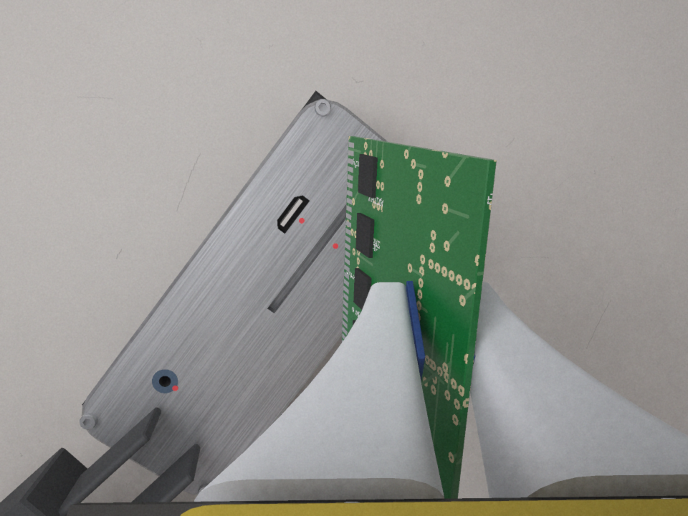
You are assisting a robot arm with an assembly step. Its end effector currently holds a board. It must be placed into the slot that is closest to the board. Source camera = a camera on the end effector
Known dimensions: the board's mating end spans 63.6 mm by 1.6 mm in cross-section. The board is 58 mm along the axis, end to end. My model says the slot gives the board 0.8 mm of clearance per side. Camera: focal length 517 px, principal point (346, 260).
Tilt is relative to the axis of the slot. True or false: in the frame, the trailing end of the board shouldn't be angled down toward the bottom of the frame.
True
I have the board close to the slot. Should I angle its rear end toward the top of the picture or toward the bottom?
Top
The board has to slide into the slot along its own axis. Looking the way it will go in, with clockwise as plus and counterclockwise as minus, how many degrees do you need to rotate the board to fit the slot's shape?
+37.6°
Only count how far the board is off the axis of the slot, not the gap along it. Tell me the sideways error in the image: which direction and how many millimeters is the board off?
Right, 1.7 mm
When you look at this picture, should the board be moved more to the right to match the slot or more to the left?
left
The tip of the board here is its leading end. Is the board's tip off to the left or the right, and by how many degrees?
The left, 13.8°
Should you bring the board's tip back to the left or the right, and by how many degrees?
The right, 13.8°
